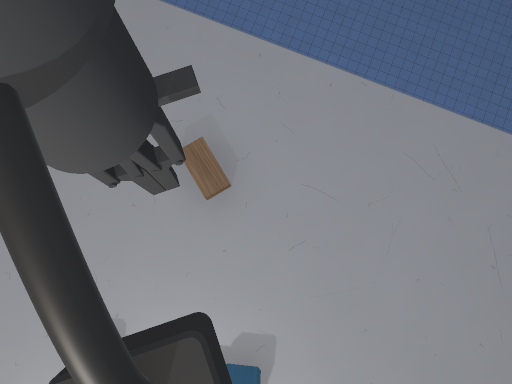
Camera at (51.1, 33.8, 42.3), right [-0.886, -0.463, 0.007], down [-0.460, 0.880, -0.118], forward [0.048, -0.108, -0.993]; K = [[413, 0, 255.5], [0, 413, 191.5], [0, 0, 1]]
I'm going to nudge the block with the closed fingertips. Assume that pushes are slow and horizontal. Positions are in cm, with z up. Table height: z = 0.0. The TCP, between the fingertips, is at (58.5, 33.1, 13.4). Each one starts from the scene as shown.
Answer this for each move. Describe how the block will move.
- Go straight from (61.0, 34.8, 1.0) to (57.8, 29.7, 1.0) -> It slides, and turns counterclockwise by about 45° (seen from above).
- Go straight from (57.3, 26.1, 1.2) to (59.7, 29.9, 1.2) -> It slides, and turns counterclockwise by about 45° (seen from above).
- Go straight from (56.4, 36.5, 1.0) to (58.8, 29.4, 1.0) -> It slides, and turns counterclockwise by about 35° (seen from above).
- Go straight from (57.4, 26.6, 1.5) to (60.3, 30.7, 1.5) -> It slides, and turns counterclockwise by about 55° (seen from above).
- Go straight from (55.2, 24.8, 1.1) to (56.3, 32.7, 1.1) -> It slides, and turns clockwise by about 45° (seen from above).
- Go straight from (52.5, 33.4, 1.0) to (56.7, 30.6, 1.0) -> It slides along with almost no turn.
